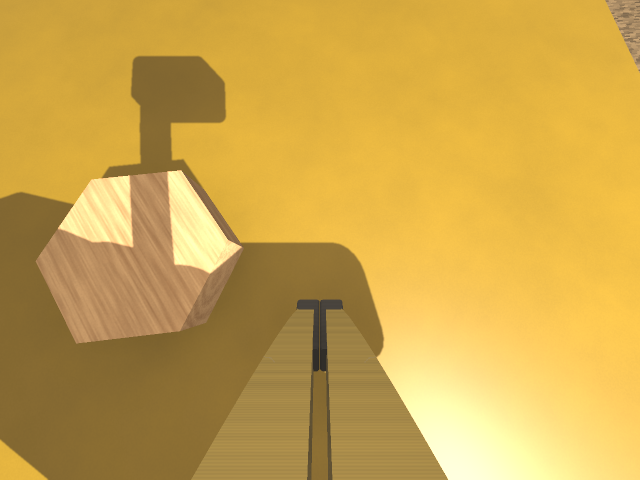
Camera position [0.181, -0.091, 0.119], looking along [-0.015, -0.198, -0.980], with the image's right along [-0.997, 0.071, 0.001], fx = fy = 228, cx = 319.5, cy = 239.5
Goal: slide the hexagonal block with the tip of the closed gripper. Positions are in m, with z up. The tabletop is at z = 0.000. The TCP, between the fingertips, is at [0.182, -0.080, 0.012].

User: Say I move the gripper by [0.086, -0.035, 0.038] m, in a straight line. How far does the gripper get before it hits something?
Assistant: All the way

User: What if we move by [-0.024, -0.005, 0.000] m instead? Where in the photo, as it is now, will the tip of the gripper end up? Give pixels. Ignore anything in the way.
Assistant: [371, 294]
